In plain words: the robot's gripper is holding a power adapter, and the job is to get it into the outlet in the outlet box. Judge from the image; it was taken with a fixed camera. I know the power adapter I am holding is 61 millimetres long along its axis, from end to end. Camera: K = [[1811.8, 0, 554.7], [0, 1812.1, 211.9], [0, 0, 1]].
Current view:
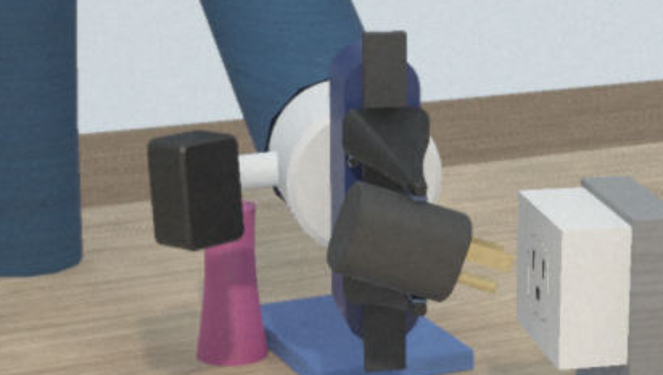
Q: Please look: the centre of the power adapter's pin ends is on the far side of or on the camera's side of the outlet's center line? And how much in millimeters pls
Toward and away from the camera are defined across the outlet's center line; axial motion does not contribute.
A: 2 mm to the camera's side
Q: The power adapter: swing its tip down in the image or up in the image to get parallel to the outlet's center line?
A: up
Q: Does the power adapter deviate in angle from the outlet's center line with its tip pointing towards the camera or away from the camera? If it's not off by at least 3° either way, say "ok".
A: away
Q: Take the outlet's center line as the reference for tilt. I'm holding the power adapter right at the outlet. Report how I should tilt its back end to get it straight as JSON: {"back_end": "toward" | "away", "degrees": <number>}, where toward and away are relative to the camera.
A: {"back_end": "away", "degrees": 8}
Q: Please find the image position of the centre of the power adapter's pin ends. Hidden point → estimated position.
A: (501, 272)
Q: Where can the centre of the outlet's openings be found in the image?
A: (538, 278)
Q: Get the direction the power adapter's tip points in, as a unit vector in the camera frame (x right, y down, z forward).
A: [0.88, 0.28, 0.38]
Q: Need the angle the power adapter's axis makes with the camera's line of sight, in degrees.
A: 69
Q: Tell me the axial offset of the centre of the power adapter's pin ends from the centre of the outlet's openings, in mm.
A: 14
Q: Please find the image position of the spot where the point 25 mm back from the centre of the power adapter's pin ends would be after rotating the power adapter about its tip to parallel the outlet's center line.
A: (432, 276)
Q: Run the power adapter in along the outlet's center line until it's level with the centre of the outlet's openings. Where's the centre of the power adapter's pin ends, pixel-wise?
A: (539, 269)
